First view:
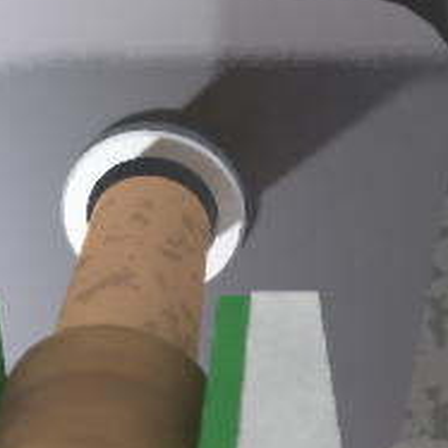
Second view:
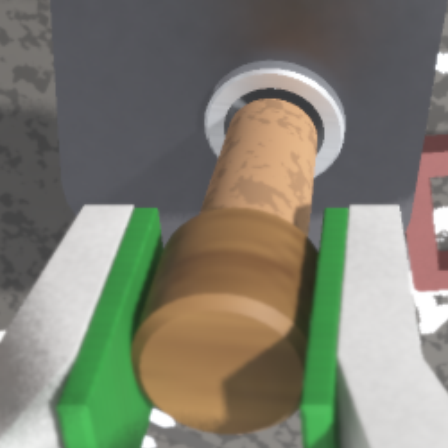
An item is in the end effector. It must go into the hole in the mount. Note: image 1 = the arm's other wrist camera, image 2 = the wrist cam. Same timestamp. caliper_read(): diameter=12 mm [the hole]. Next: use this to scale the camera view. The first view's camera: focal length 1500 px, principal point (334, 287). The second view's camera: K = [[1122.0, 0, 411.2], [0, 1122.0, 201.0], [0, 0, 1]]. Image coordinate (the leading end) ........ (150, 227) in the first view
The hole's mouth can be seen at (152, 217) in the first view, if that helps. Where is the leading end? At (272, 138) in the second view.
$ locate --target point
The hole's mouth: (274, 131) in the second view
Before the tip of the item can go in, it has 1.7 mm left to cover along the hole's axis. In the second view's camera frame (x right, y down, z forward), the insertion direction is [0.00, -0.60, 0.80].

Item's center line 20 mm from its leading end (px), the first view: (123, 355)
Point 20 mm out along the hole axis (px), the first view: (125, 326)
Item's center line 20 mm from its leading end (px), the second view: (252, 233)
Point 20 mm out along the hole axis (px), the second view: (255, 235)
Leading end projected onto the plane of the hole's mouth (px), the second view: (274, 130)
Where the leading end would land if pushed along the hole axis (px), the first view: (152, 219)
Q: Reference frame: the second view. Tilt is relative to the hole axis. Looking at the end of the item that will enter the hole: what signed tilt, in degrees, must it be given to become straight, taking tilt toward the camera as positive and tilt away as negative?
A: 4°
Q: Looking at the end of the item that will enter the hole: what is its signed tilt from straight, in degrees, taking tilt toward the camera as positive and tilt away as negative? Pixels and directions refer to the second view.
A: -4°
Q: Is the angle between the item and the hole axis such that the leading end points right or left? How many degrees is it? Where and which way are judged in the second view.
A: 1° right
